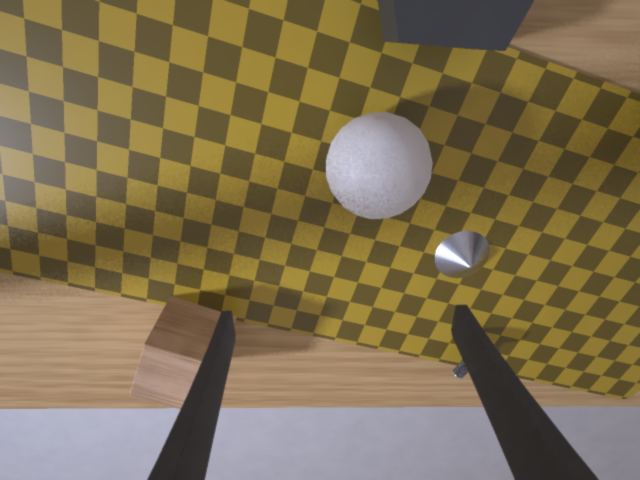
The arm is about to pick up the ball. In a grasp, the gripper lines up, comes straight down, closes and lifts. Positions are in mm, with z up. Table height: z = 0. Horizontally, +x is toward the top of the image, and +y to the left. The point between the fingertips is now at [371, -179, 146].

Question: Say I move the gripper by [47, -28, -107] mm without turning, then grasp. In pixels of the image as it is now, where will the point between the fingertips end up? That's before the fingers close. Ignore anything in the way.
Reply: [385, 110]

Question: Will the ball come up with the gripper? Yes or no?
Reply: No

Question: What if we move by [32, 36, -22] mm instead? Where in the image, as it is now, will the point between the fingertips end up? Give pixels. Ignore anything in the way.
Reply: [232, 201]

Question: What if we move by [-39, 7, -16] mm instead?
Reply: [320, 370]

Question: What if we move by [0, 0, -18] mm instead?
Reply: [340, 288]

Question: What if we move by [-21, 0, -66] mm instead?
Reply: [332, 267]

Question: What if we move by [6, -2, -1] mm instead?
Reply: [350, 302]

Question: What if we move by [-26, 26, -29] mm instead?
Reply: [275, 324]

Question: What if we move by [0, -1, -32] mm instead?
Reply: [339, 266]
